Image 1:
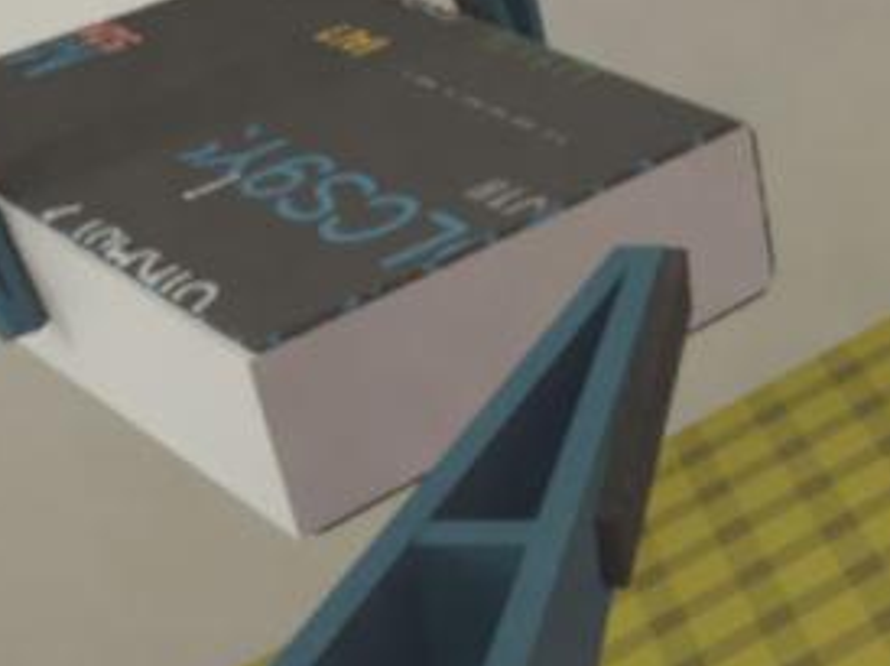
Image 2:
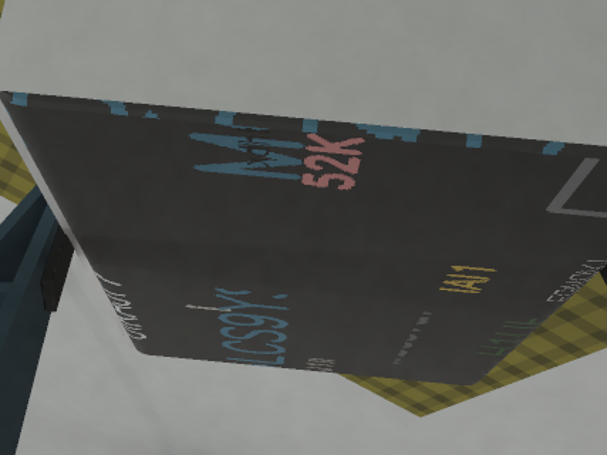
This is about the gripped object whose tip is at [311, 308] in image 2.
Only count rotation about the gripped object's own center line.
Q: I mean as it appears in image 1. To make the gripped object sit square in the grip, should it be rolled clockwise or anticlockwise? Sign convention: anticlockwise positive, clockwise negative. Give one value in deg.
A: -6
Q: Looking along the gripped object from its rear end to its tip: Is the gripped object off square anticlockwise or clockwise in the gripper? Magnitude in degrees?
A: Clockwise, 6°
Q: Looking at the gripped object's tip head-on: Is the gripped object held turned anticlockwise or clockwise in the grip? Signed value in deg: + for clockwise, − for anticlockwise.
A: -6
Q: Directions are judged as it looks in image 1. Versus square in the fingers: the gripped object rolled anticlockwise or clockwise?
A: Anticlockwise
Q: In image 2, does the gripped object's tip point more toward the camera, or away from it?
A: Away
